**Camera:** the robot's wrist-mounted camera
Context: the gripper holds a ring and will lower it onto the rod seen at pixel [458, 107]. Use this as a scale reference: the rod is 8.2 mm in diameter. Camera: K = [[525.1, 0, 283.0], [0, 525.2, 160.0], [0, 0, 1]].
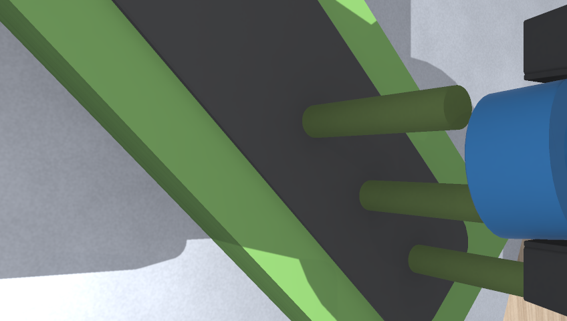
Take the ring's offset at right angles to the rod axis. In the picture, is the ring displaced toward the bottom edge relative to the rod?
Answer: Yes
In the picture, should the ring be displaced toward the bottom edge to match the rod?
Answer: No
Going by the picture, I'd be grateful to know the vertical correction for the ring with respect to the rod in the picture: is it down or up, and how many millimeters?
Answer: Up, 10.5 mm
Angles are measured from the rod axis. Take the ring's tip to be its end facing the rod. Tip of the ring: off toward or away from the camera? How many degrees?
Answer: Toward, 7.4°
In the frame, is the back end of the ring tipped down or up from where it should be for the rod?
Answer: up
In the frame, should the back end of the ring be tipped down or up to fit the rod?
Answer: down
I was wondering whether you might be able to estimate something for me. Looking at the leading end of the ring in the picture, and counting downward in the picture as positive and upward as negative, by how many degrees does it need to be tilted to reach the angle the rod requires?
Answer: -4.8°
